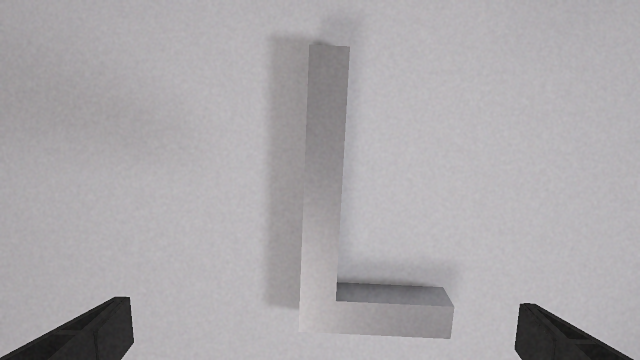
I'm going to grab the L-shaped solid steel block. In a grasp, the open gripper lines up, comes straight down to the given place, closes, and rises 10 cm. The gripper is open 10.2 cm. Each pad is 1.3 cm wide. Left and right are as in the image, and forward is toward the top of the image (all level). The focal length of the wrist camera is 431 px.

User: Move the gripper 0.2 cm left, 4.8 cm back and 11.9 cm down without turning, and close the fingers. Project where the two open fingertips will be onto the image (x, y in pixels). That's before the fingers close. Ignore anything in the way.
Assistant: (229, 283) and (411, 286)

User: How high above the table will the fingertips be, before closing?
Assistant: 0.9 cm

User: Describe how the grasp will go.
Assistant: A finger hits the L-shaped solid steel block on the way in.
